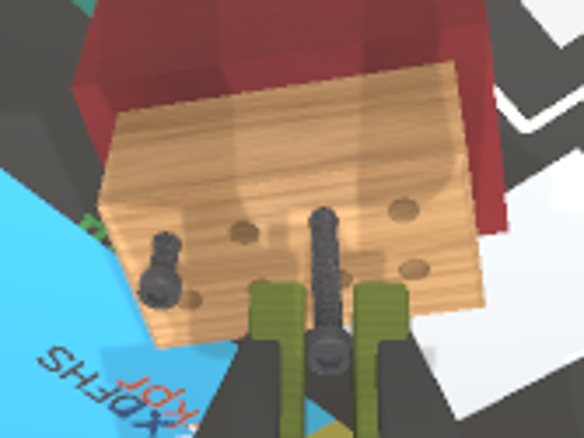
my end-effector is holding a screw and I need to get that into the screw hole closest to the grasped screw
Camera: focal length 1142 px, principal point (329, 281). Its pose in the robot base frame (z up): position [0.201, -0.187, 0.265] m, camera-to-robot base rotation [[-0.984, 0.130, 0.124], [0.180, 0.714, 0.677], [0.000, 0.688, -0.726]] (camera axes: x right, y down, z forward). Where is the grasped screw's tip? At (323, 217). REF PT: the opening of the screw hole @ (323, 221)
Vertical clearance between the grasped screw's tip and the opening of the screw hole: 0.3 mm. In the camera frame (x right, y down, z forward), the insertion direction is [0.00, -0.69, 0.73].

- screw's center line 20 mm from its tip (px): (327, 305)
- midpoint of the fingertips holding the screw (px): (329, 319)
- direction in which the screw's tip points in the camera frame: [-0.03, -0.62, 0.78]
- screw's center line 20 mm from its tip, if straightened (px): (323, 315)
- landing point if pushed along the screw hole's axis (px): (323, 216)
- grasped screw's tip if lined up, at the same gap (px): (323, 223)
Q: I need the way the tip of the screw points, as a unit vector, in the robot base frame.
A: [0.04, 0.08, -1.00]
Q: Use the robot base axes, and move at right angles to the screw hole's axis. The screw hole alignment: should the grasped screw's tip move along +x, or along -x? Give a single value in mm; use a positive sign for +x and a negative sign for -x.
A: 0.2
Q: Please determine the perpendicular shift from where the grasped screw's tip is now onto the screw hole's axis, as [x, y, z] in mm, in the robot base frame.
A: [0.2, 1.1, 0.0]
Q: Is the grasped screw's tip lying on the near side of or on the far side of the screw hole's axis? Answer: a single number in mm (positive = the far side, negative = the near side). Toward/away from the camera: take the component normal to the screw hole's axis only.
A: -1.1
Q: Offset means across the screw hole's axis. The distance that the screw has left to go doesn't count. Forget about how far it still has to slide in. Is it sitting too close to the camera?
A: Yes
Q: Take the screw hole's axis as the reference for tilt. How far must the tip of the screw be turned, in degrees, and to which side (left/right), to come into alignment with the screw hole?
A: 1.6 degrees, right
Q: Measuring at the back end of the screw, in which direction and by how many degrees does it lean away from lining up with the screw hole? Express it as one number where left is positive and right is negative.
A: -1.6°
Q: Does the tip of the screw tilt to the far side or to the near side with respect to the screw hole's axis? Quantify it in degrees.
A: 5.0° to the far side
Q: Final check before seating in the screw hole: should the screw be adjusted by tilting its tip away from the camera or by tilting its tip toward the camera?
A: It should be adjusted by tilting its tip 5.0° toward the camera.
